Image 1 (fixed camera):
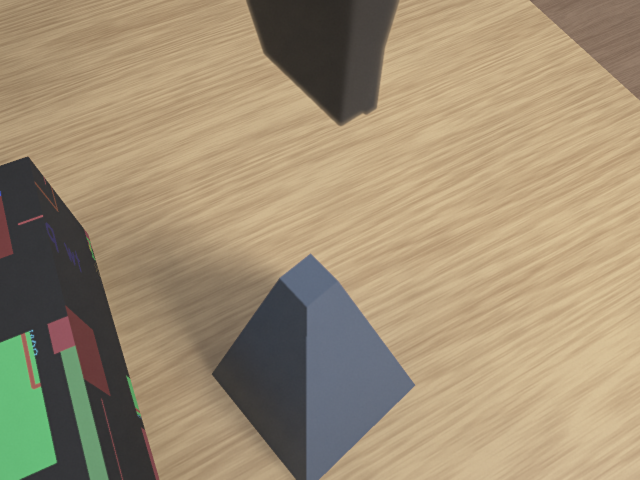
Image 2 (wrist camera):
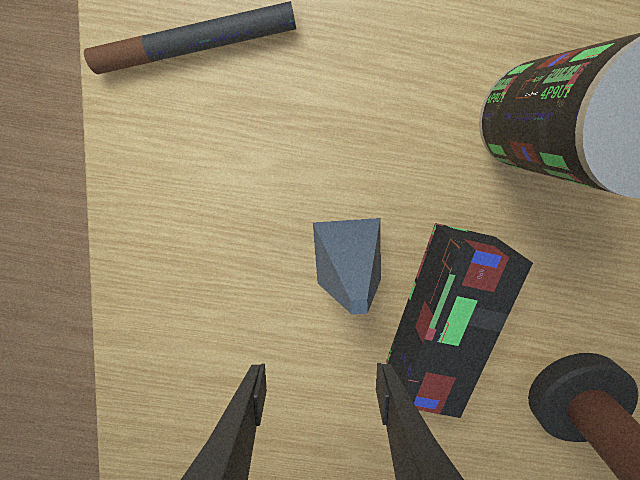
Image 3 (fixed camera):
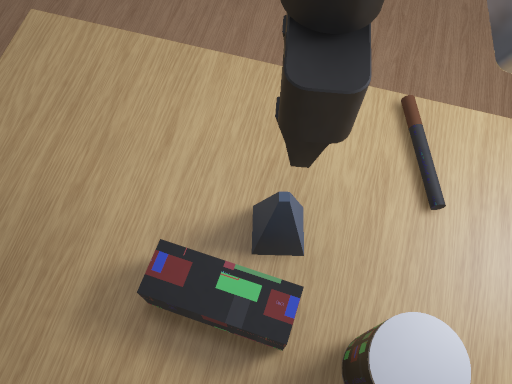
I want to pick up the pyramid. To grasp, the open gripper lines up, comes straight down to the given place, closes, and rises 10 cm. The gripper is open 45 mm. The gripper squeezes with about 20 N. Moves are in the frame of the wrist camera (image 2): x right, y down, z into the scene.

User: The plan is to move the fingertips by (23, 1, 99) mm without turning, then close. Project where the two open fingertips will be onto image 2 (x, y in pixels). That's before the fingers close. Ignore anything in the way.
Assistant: (320, 323) and (386, 323)

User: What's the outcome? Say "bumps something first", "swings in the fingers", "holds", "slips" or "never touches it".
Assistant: never touches it
